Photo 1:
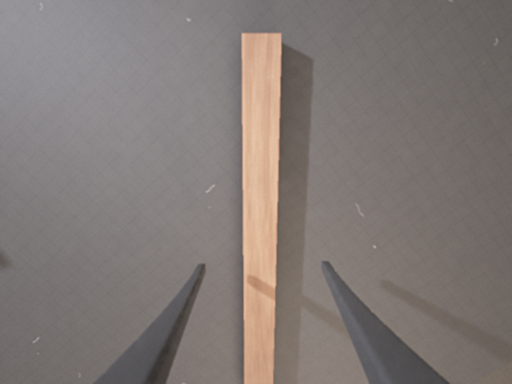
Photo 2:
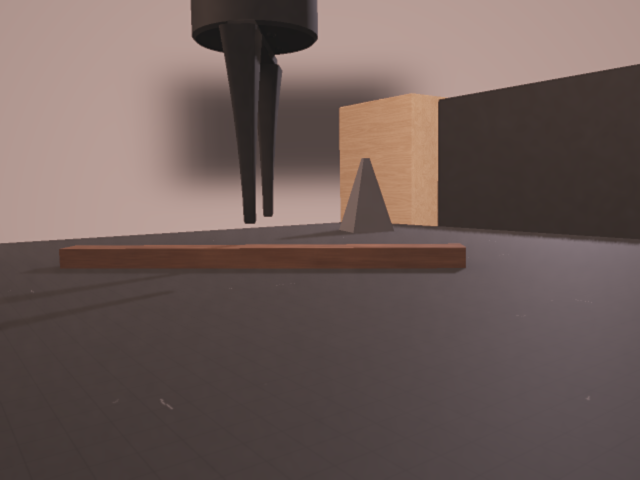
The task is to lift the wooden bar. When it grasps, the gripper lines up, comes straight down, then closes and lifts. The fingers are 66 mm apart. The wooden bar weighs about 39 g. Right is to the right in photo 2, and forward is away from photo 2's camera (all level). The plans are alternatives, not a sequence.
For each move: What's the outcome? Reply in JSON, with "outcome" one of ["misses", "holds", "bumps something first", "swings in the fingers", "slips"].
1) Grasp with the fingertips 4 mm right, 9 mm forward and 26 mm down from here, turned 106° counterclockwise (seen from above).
{"outcome": "bumps something first"}
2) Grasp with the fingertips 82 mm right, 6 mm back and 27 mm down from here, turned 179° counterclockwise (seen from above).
{"outcome": "holds"}
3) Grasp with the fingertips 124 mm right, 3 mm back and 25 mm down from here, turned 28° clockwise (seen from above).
{"outcome": "slips"}
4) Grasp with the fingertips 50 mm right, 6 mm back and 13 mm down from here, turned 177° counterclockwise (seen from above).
{"outcome": "misses"}
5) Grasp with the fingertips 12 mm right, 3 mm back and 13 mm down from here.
{"outcome": "misses"}
